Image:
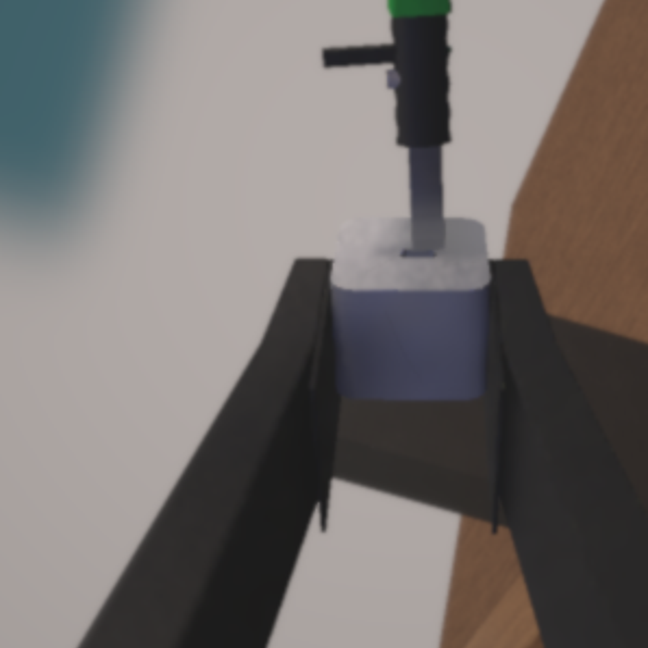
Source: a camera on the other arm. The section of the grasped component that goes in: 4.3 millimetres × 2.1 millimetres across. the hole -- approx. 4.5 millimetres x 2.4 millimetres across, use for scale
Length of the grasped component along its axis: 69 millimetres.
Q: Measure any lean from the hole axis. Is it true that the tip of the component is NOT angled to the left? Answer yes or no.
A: yes

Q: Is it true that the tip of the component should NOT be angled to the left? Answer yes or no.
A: no

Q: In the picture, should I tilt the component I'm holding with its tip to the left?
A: Yes

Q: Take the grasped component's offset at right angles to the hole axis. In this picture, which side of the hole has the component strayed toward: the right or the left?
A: It has strayed toward the right.

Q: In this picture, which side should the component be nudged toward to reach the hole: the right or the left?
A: It should be nudged toward the left.

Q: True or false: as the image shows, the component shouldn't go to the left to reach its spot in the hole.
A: False

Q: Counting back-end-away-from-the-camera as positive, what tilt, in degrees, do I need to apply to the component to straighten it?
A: -3 degrees

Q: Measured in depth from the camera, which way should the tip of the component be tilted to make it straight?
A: Away from the camera
